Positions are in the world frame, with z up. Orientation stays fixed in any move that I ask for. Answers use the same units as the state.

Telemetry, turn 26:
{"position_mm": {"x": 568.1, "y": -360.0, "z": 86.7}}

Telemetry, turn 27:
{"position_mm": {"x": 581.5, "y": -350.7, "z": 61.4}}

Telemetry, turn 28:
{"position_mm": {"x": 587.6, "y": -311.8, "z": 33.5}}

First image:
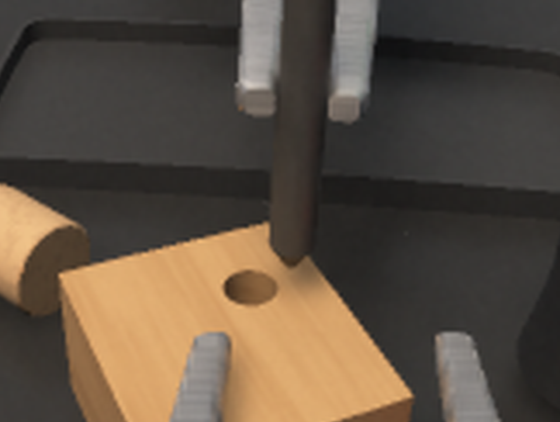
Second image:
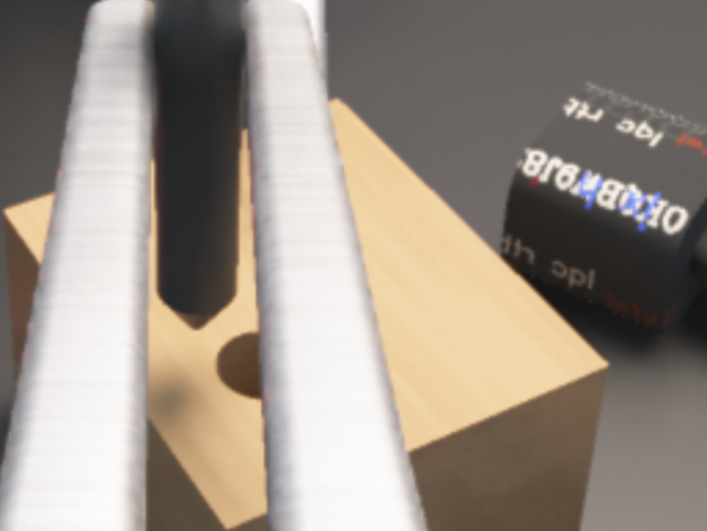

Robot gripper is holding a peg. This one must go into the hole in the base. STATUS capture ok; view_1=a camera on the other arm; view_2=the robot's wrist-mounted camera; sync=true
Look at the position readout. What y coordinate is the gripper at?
-311.8 mm
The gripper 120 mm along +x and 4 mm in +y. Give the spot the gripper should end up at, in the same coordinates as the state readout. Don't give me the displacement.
{"x": 707.6, "y": -307.8, "z": 33.5}
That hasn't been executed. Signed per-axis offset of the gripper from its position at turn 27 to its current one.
{"x": 6.1, "y": 38.9, "z": -27.9}
